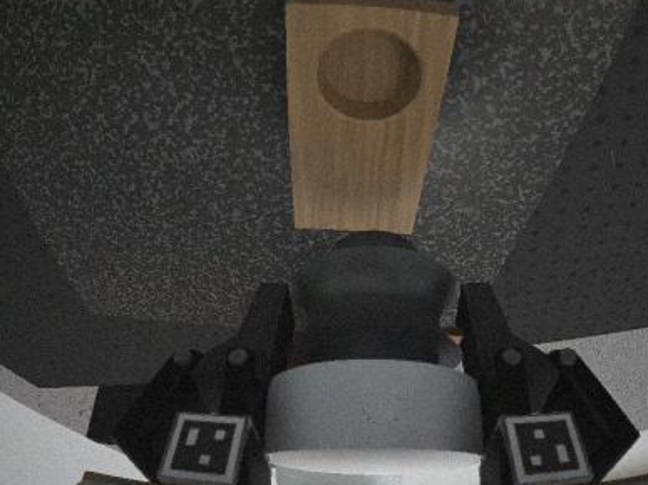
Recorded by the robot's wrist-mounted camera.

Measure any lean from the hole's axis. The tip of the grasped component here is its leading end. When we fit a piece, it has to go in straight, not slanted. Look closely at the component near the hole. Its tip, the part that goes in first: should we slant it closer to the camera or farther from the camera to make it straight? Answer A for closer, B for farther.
B
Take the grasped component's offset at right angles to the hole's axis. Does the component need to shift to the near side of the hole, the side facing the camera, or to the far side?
near
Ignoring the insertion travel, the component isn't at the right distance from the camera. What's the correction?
Bring it closer to the camera.
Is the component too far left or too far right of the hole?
right
